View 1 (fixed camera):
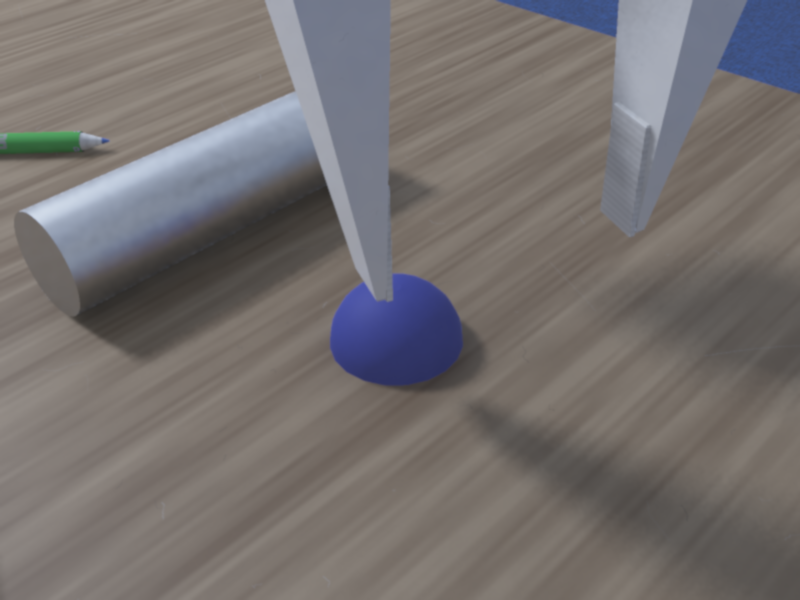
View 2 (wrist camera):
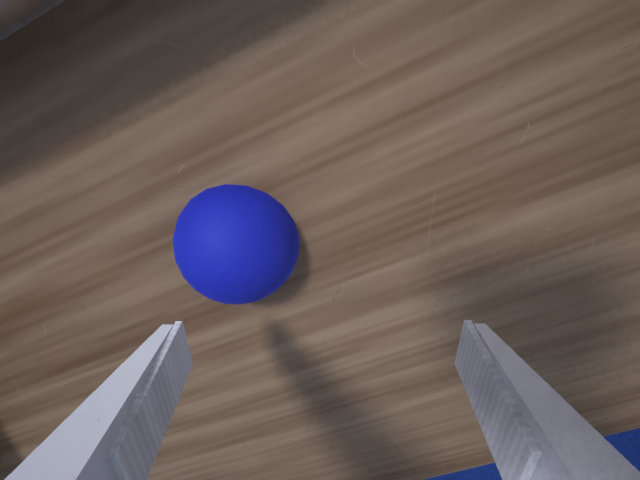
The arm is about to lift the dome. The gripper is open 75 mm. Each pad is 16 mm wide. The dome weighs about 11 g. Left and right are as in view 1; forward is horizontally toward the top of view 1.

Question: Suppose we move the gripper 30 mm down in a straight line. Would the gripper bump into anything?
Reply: Yes.
